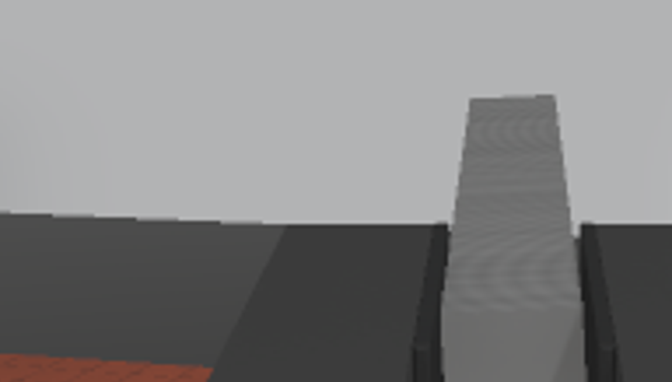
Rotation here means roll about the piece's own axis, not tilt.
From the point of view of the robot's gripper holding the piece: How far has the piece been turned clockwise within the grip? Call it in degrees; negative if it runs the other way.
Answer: -3
